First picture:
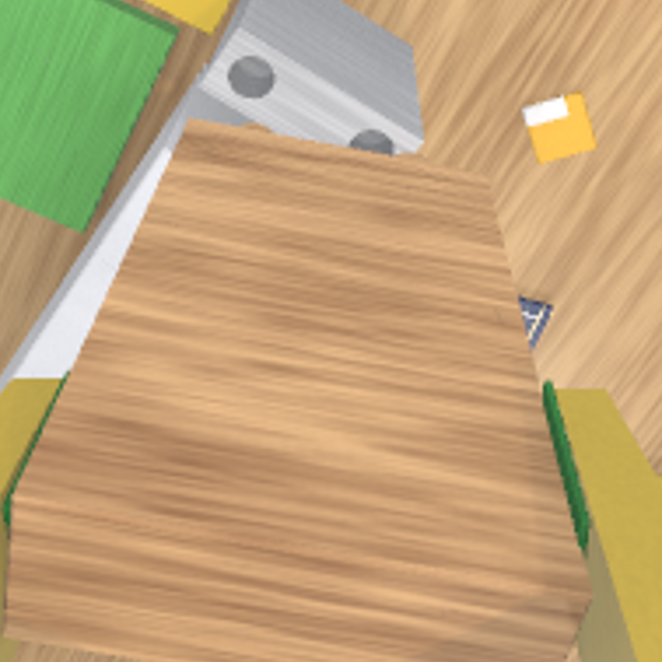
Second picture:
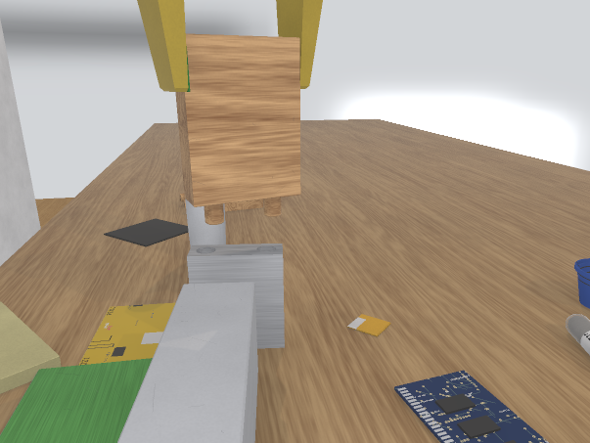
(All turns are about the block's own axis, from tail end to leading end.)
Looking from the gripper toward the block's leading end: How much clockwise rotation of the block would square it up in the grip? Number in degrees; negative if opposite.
-11

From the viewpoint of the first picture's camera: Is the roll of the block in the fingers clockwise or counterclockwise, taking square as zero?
Clockwise

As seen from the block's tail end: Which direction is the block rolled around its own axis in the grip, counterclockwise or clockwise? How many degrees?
Clockwise, 11°

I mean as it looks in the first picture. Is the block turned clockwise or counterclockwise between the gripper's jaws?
Clockwise
